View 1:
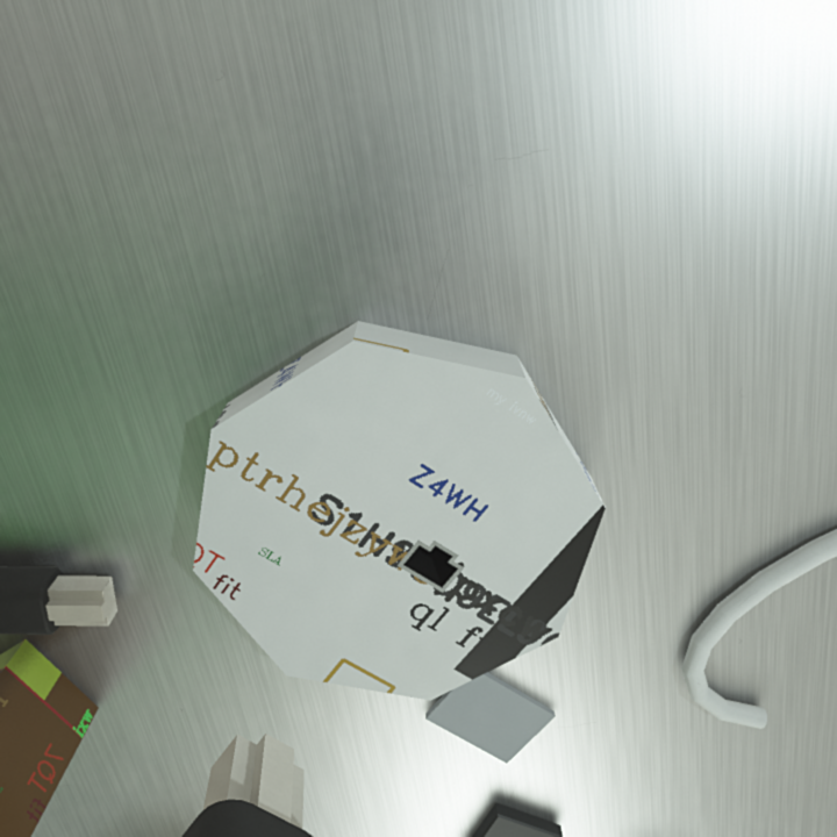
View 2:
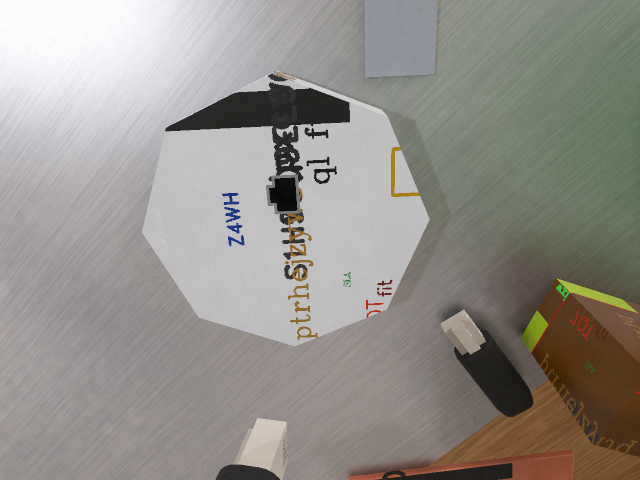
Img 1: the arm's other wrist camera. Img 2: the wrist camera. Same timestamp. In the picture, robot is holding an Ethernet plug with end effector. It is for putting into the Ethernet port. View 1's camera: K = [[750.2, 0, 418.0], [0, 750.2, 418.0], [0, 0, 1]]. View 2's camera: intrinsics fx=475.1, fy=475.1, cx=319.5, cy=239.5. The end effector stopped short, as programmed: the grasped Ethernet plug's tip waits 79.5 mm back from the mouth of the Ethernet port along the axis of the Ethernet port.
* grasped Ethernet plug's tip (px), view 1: (258, 767)
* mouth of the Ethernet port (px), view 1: (430, 566)
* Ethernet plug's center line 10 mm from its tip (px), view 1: (252, 820)
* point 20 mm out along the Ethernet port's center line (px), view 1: (432, 616)
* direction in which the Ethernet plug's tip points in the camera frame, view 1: [-0.12, -0.26, 0.96]
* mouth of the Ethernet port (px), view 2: (286, 194)
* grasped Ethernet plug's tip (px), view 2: (273, 439)
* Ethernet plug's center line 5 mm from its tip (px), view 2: (266, 456)
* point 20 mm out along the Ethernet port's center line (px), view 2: (281, 213)
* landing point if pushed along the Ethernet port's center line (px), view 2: (292, 277)
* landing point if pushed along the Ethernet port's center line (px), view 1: (321, 501)
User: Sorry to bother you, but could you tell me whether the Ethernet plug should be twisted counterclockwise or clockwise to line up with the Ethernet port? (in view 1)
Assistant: Counterclockwise
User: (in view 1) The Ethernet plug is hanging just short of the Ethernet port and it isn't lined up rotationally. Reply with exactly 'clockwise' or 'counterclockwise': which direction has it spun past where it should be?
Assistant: clockwise
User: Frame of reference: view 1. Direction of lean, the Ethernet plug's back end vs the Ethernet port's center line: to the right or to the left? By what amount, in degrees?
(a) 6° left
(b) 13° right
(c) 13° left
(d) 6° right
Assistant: d
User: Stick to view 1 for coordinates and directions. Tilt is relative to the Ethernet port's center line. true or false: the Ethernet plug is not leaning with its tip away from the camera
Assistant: false
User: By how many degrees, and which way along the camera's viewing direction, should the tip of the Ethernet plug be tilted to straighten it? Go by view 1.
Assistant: 8° toward the camera
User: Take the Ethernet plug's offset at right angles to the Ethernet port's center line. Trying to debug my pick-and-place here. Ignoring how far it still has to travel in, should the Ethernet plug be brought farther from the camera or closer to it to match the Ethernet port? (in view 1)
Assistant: Farther
